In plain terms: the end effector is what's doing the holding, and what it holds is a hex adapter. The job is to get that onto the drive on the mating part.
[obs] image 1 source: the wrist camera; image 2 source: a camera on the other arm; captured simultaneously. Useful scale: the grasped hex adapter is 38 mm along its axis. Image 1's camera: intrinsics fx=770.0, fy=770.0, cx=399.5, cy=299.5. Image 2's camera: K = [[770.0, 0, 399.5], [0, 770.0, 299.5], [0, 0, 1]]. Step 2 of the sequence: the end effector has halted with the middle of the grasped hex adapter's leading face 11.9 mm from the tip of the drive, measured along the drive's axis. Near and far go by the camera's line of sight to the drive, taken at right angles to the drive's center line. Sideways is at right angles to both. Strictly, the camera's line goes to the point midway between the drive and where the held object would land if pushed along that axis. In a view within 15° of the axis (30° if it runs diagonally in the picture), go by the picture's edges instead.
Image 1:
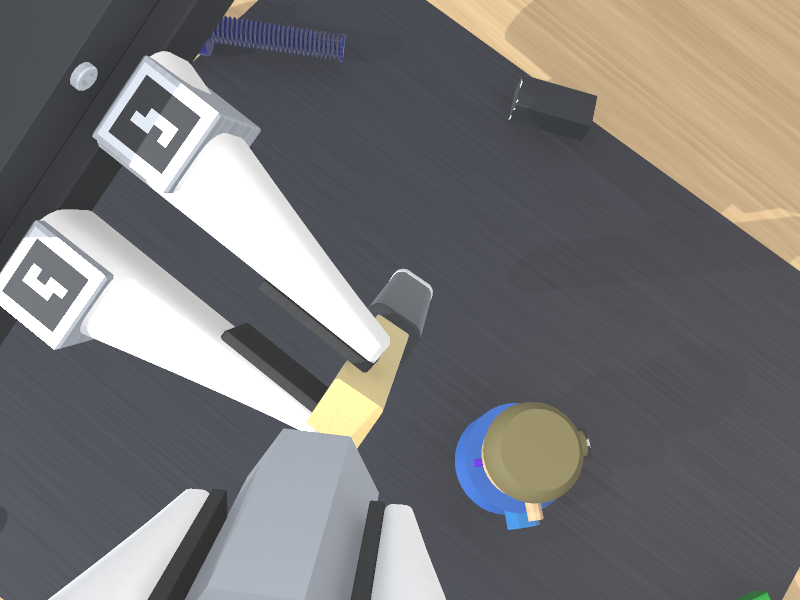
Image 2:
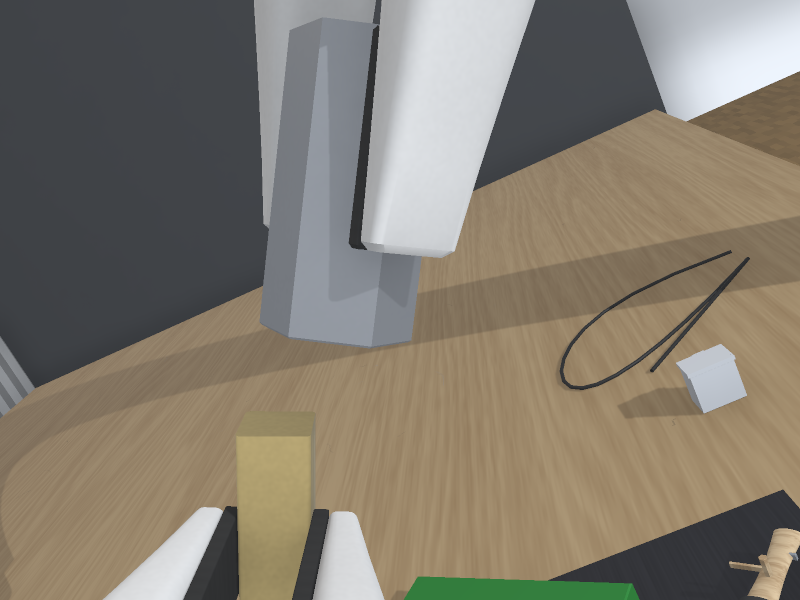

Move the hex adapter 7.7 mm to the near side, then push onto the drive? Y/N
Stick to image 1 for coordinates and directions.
No. Tilt the hex adapter's tail end 4.0 degrees left and 6.6 degrees to the near side, pivoting on its leading end. Turn it 32.3 degrees counterclockwise, as seen from its tail end. Then make that move, and guide it straight on.
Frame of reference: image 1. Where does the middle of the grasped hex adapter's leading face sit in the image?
(313, 483)
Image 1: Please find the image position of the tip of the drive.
(344, 416)
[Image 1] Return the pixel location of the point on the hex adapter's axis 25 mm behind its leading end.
(277, 588)
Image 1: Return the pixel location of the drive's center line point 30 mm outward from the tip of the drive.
(309, 484)
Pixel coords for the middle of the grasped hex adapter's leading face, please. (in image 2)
(335, 333)
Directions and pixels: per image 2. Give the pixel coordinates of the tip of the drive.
(277, 423)
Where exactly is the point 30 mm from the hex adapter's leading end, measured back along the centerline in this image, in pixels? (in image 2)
(361, 101)
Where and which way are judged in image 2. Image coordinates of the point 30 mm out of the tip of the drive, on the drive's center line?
(274, 194)
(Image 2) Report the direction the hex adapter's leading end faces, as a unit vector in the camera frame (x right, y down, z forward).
[-0.12, 0.99, 0.10]
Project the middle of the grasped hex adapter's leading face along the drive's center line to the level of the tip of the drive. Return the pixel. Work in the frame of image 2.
(334, 420)
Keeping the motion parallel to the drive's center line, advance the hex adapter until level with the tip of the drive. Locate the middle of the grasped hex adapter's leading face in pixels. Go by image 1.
(326, 456)
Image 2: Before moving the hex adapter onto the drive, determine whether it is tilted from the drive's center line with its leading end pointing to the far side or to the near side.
near side
